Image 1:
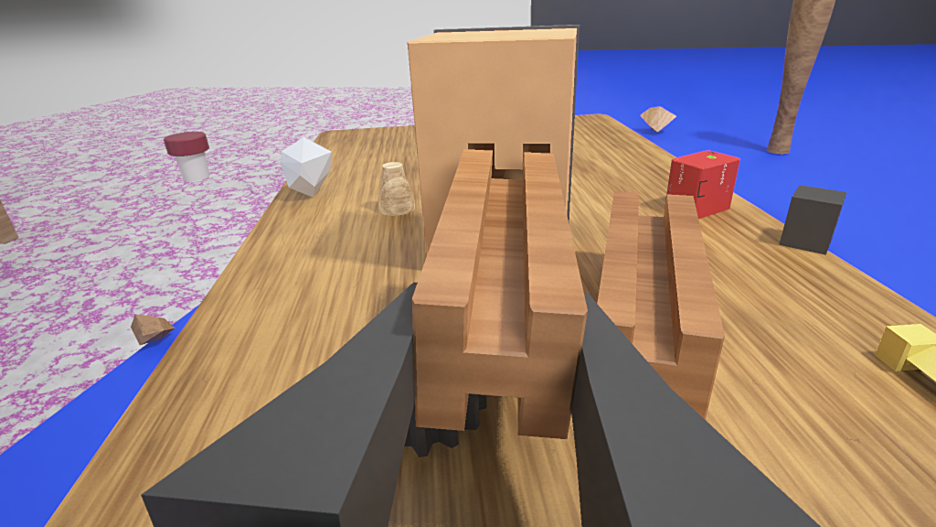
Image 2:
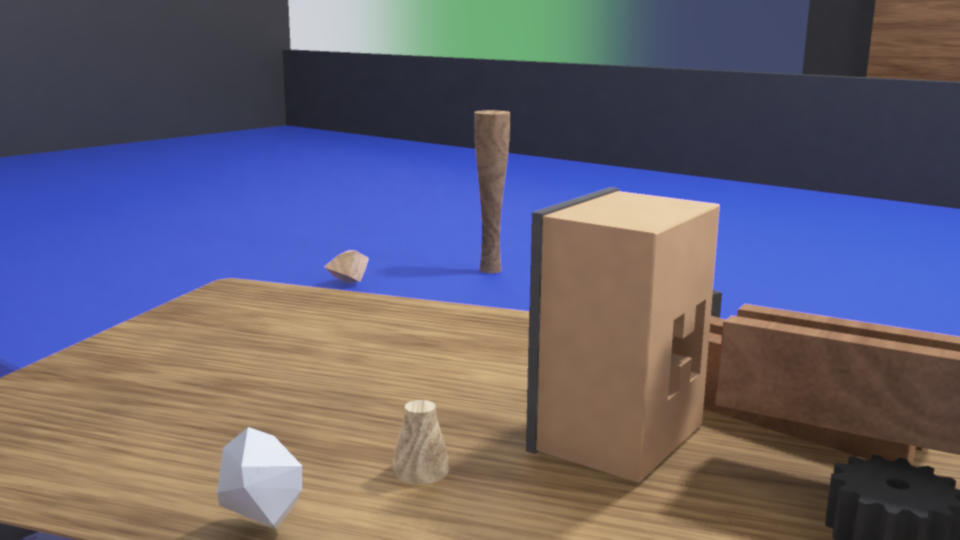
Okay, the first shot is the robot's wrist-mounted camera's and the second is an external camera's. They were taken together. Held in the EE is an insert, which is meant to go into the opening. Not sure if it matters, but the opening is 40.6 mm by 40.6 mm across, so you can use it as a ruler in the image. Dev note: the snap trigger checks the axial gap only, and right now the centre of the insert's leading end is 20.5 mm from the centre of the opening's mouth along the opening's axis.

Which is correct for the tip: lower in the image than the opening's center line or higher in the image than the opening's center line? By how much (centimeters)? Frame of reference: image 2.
0.24 cm higher
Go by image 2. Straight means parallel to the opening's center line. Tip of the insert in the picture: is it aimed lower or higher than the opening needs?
lower
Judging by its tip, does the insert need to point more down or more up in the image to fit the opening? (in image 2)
up
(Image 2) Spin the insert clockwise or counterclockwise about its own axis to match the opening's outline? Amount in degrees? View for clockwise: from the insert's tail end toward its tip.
4° counterclockwise
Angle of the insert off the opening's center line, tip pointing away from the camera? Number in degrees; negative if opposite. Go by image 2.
-6
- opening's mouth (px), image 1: (508, 183)
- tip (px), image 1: (505, 193)
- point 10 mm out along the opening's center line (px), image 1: (506, 189)
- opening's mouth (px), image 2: (687, 348)
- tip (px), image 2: (729, 352)
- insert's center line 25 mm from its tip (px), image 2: (782, 362)
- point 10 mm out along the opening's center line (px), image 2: (707, 352)
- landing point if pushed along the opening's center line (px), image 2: (688, 343)
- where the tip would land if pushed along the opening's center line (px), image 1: (511, 179)
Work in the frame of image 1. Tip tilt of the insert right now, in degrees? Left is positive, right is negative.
+6°
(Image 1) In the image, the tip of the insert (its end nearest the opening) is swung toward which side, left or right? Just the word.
left
